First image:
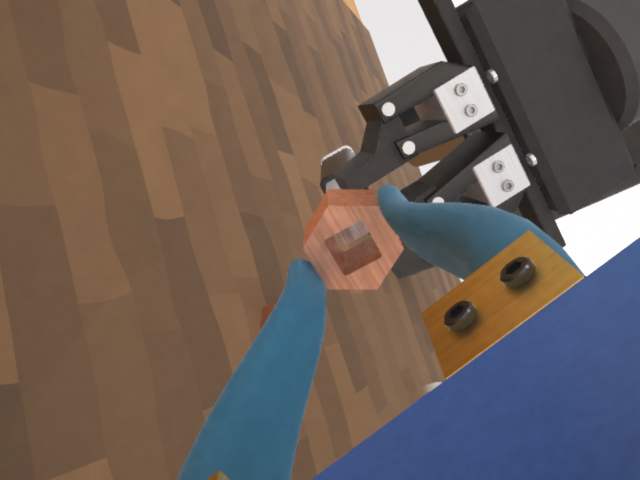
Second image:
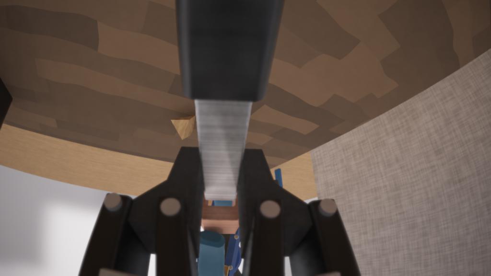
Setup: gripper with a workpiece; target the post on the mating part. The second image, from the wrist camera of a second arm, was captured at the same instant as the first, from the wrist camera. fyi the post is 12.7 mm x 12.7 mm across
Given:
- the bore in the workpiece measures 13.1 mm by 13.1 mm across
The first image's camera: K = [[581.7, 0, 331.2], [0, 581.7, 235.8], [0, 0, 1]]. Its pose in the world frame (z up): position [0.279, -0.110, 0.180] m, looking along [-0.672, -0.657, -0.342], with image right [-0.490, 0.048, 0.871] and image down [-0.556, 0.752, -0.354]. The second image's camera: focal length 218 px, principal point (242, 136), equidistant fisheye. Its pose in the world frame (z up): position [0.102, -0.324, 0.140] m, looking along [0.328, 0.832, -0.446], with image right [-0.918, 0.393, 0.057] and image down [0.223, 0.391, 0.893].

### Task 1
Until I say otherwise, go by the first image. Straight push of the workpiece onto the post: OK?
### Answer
Yes. It's lined up and straight, so push it straight on.
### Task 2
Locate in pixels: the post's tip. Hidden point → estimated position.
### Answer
(349, 222)
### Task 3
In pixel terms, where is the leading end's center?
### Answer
(350, 227)
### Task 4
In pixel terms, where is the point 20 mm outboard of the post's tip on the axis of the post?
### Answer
(352, 240)
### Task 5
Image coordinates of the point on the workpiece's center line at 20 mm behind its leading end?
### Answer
(352, 245)
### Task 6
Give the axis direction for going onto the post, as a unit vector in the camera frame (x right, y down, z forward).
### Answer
[-0.01, -0.29, 0.96]
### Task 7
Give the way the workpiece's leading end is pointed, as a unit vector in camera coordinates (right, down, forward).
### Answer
[-0.01, -0.29, 0.96]
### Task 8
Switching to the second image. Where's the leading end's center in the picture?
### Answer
(220, 192)
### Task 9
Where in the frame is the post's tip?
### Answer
(220, 186)
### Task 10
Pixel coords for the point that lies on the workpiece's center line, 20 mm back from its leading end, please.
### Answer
(220, 208)
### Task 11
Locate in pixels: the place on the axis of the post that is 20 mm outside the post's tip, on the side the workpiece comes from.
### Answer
(220, 204)
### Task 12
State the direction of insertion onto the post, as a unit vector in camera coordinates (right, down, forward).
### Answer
[0.09, -0.64, -0.76]
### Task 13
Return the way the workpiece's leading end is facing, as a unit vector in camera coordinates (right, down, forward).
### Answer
[0.10, -0.64, -0.76]
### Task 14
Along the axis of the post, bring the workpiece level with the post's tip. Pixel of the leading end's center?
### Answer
(220, 186)
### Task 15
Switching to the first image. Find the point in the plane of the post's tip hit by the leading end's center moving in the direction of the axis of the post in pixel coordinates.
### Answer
(349, 222)
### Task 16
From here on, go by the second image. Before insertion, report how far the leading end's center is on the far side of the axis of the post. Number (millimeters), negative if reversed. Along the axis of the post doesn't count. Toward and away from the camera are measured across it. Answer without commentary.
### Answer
0.0
